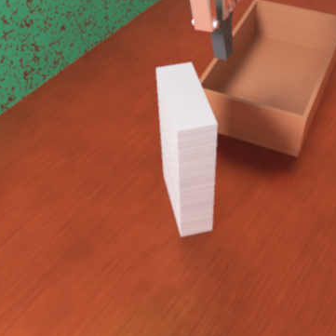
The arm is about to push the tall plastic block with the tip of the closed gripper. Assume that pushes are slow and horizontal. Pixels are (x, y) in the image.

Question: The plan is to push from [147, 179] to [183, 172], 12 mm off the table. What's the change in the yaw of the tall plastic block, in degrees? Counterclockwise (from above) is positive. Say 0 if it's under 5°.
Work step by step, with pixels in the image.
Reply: In the image, it goes mostly right.
The center of mass is at [185, 154]. Projected to the push's height, it's at [186, 192].
The push's line passes above the center of mass.
Pushing right, above the center of mass, turns it clockwise.
Answer: -33
